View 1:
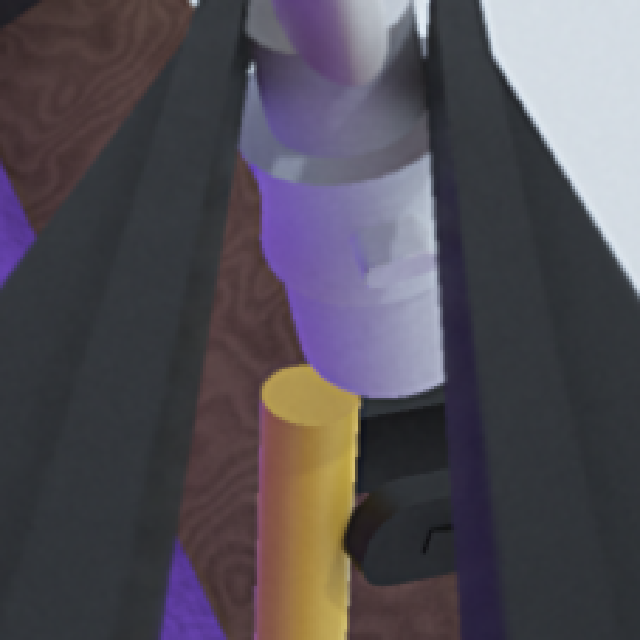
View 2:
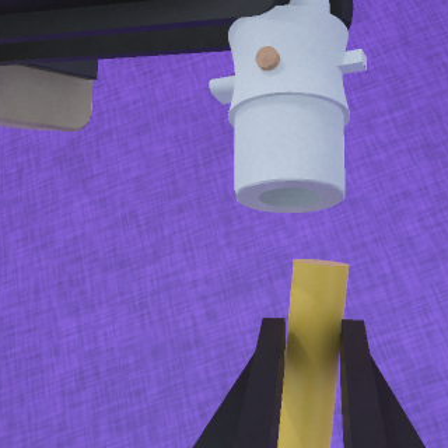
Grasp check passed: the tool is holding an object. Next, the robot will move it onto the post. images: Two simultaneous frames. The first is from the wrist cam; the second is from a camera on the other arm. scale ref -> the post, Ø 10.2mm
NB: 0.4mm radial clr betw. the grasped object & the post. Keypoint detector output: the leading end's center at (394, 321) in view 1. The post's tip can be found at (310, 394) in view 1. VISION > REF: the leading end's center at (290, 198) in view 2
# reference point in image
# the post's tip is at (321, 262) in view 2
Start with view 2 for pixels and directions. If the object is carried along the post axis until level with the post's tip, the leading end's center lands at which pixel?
(284, 261)
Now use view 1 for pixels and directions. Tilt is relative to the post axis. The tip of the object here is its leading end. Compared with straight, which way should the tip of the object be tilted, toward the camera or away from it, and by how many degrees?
Toward the camera, 15.3°
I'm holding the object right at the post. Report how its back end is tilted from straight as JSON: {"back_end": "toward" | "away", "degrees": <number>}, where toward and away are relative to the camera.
{"back_end": "toward", "degrees": 15.3}
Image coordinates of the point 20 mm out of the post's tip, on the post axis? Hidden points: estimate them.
(317, 227)
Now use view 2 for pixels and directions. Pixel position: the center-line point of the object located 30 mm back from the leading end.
(288, 35)
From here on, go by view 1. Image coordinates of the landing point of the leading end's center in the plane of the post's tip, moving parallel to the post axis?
(388, 413)
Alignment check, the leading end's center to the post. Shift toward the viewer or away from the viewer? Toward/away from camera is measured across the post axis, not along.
Away
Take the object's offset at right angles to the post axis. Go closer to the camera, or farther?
Farther.
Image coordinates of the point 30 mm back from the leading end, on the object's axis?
(346, 96)
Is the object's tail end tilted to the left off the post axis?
Yes
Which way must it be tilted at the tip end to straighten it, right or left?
left
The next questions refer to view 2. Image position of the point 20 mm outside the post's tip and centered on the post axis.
(332, 150)
